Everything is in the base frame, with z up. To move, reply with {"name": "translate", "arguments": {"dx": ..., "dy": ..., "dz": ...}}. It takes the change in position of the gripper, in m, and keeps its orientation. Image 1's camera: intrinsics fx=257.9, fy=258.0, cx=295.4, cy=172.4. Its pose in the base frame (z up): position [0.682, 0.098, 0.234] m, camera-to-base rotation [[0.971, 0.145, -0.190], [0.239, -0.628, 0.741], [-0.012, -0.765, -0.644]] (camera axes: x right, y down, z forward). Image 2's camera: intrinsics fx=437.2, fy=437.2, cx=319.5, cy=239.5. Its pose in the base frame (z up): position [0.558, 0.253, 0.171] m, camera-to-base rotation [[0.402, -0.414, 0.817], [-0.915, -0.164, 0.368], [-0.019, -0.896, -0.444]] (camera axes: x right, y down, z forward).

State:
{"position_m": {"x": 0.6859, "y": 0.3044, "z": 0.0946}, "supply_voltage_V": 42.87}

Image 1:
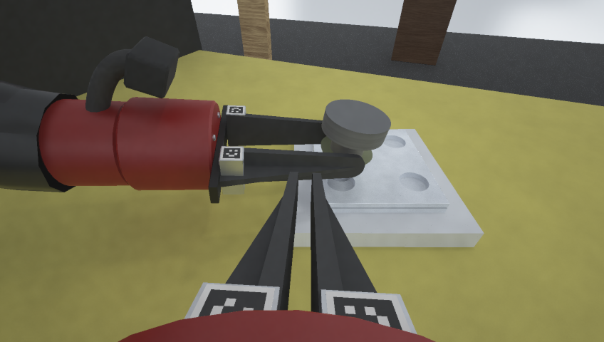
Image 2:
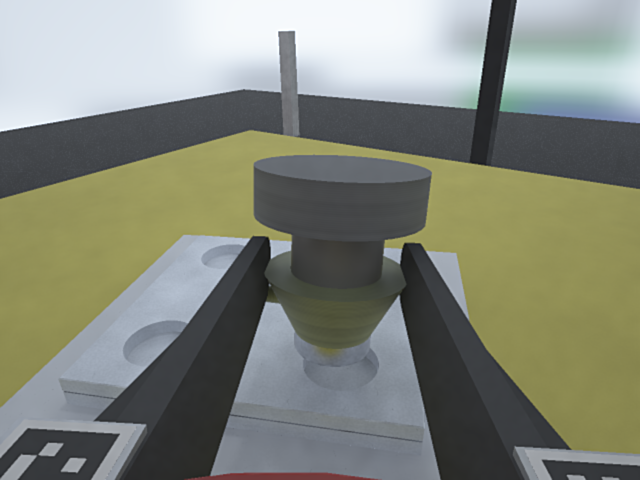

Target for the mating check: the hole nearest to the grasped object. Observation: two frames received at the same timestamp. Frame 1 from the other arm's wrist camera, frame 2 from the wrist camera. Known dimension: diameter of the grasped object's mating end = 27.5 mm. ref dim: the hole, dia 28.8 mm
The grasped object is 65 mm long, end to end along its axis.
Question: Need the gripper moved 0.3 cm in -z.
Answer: {"name": "translate", "arguments": {"dx": 0.0000, "dy": 0.0000, "dz": -0.0030}}
